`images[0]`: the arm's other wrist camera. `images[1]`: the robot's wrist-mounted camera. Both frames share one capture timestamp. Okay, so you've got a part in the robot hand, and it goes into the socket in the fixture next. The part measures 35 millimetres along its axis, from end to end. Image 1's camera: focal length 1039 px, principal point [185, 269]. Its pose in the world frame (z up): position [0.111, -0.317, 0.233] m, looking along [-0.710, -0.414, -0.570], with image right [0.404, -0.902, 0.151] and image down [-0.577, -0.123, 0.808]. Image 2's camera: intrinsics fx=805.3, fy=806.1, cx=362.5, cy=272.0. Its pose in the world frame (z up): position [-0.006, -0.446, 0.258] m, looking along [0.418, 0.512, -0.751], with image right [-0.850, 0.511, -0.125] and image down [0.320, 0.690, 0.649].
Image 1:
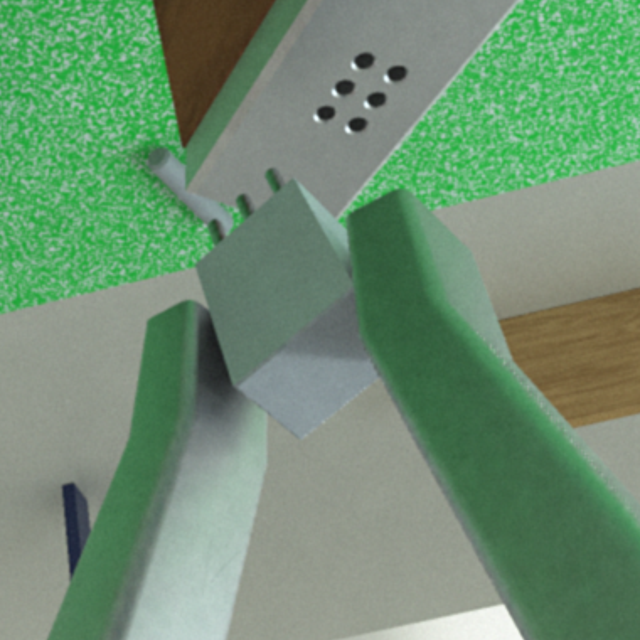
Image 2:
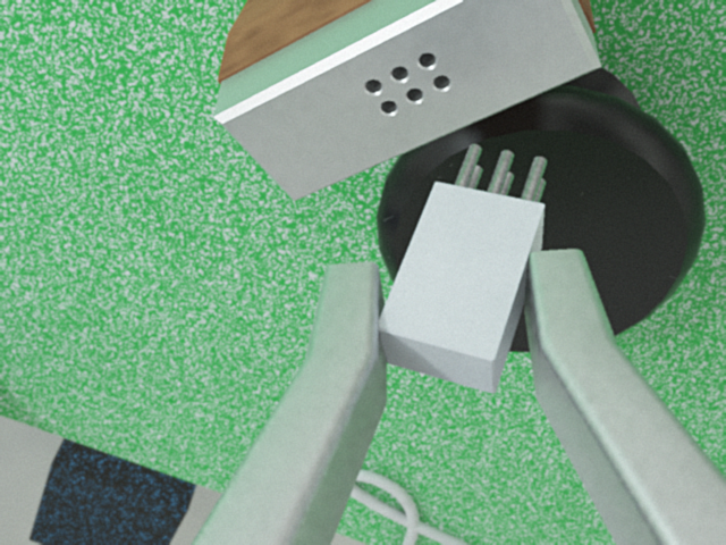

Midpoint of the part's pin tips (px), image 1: [255, 212]
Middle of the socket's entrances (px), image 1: [360, 95]
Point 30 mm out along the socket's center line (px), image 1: [381, 262]
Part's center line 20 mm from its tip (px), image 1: [291, 290]
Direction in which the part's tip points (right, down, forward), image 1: [-0.15, -0.50, 0.85]
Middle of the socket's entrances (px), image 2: [407, 85]
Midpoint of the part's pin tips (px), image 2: [507, 165]
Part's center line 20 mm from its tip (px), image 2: [469, 270]
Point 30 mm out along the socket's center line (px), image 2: [409, 216]
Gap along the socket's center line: 16.1 mm
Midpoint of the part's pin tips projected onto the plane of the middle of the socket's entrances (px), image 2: [499, 99]
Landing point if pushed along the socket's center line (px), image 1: [253, 129]
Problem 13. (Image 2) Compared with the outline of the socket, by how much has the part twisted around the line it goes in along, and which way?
Clockwise, 25°.
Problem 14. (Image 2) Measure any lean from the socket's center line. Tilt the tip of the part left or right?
Left
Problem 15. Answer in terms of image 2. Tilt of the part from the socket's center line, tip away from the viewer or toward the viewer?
Toward
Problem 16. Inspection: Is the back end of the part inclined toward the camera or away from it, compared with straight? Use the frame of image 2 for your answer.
The back end is inclined 8° away from the camera.
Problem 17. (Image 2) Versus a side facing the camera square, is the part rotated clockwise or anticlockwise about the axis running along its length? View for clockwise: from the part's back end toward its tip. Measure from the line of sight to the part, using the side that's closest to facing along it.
Anticlockwise
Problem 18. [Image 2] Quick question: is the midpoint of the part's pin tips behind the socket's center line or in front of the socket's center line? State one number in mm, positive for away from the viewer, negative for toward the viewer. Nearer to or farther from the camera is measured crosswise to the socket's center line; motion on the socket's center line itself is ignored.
4.9
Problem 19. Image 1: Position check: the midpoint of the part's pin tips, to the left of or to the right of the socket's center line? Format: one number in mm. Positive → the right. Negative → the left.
-15.1
